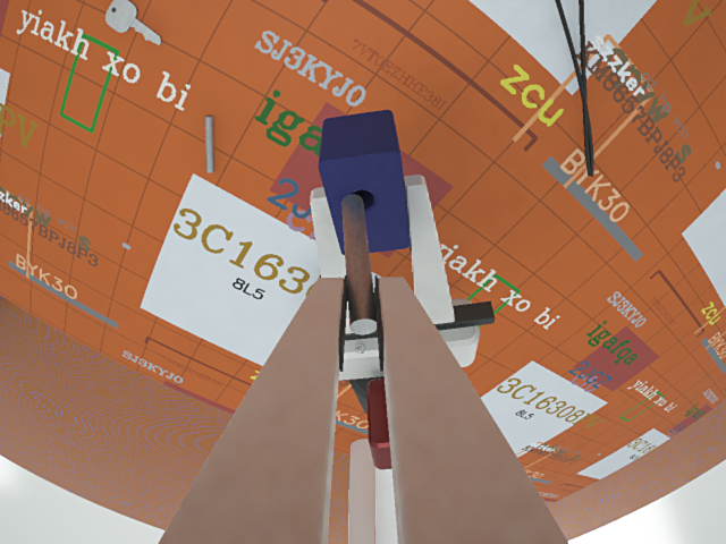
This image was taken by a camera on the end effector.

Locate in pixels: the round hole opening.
(362, 201)
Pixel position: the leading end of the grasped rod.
(352, 202)
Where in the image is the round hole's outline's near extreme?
(361, 191)
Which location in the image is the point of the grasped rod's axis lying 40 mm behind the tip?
(362, 312)
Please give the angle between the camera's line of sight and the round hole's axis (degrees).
39.0°
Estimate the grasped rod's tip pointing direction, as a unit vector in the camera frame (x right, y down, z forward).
[-0.08, -0.75, 0.66]
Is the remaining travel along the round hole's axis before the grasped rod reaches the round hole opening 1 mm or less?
Yes
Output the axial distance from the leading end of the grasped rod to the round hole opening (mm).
0 mm
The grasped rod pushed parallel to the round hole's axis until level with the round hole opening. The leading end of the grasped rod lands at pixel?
(352, 202)
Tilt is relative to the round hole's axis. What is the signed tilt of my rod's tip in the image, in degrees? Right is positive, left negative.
-2.9°
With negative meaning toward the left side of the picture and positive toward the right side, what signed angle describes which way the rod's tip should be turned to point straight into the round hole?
+2.9°
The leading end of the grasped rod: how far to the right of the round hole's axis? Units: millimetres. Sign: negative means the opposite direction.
-3
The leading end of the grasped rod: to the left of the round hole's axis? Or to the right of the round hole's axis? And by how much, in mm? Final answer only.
Left, 3 mm
